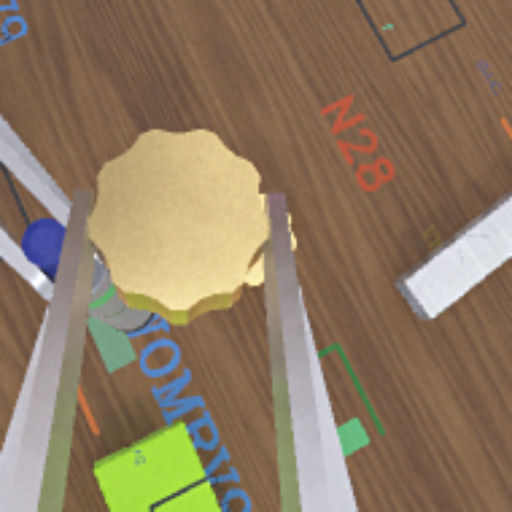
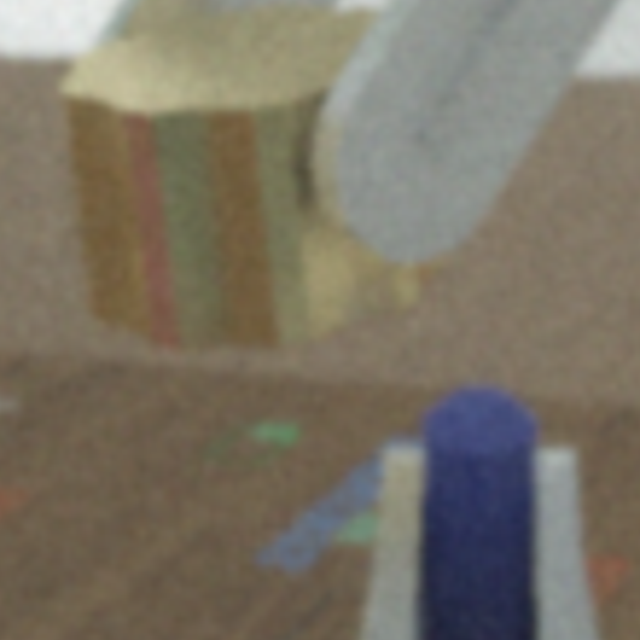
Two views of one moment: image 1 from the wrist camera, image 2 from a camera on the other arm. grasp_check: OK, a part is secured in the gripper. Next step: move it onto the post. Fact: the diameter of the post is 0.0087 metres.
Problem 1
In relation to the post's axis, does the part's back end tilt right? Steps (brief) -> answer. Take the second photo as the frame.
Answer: Leading end at (269, 278)
10 mm back along its center line: (256, 163)
If it were straight, that would be at (266, 164)
The difference has a component of 10.5 px left
At about 12.38 px/mm, that's 10.5 / 12.38 = 0.8 mm
Its back end leans asin(0.8 / 10) = 5° that way, so its leading end points right
So: no

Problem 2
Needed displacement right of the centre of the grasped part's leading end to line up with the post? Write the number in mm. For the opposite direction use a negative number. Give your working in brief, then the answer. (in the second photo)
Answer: Leading end at (269, 278), post at (479, 400)
Gap along the axis ≈ 1.5 mm
Pushed straight on, it lands at (269, 295)
Its miss has a component of 207.4 px left
Scale that way ≈ 12.78 px/mm
Offset = 207.4 / 12.78 = 16.2 mm
So: 16.2

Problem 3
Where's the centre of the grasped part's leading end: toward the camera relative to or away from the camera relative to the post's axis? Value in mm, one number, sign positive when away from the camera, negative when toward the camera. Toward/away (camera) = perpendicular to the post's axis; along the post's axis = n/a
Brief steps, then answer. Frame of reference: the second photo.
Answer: The second photo: leading end at (269, 278), post at (479, 400)
The first photo: leading end at (179, 237), post at (42, 240)
Let g be the gap along the axis, d the offset away from the second photo's camera, and s the offset to the right in the second photo
s ≈ -16.2 mm
In the second photo it looks 9.8 mm out along the axis: 0.89 g + 0.46 d + 0.03 s = 9.8
In the first photo it looks -19.8 mm out along the axis: 0.26 g - 0.96 d + 0.1 s = -19.8
Solving: g = 1.6 mm, d = 19.4 mm
So: 19.4

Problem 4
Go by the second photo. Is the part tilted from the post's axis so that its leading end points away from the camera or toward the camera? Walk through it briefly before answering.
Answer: Leading end at (269, 278)
10 mm back along its center line: (256, 163)
If it were straight, that would be at (266, 164)
The difference has a component of 1.8 px away from the camera
At about 4.56 px/mm, that's 1.8 / 4.56 = 0.4 mm
Its back end leans asin(0.4 / 10) = 2° that way, so its leading end points toward the camera
So: toward

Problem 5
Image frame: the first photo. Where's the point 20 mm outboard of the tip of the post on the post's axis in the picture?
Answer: (16, 221)

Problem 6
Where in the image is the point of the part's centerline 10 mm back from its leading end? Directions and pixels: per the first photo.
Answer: (178, 226)

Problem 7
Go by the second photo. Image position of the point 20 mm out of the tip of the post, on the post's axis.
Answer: (479, 147)

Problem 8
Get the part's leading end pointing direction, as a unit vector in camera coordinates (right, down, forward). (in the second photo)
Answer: [0.09, 0.97, 0.21]

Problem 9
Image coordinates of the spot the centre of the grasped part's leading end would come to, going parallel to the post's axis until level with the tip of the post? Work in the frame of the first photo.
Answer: (180, 239)

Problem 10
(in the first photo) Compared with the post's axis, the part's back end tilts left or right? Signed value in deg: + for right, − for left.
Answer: 5

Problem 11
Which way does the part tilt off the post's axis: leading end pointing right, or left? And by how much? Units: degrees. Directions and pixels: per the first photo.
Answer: 5 deg left
